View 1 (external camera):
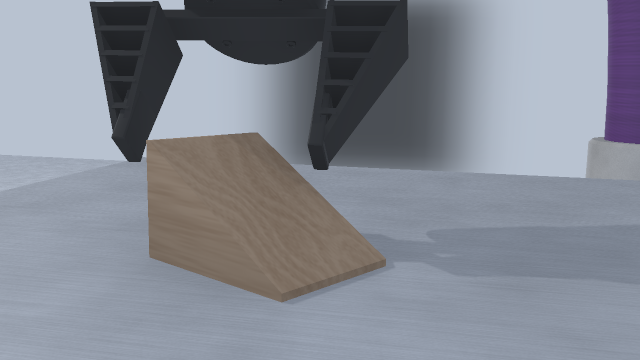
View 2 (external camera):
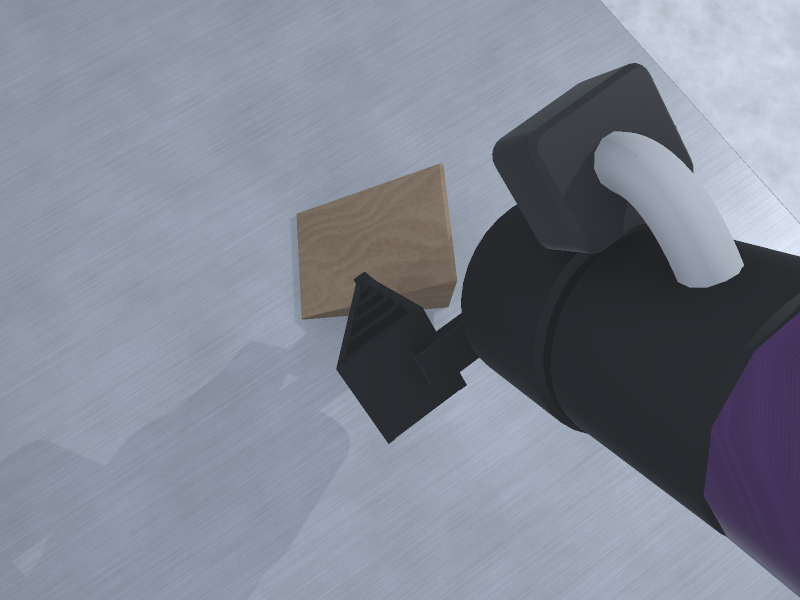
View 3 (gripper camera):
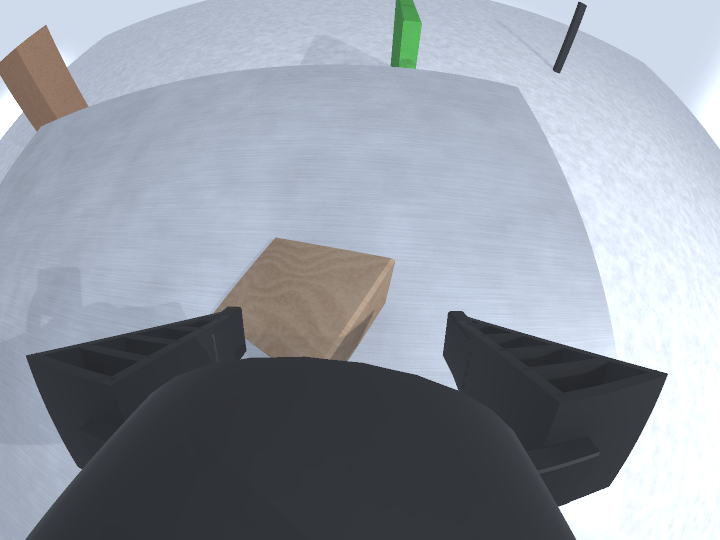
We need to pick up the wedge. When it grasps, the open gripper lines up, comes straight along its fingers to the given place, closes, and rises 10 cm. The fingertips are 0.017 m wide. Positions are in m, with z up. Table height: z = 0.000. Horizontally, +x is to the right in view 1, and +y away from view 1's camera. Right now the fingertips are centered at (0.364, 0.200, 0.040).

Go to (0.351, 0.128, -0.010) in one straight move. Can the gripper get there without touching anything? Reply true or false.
false
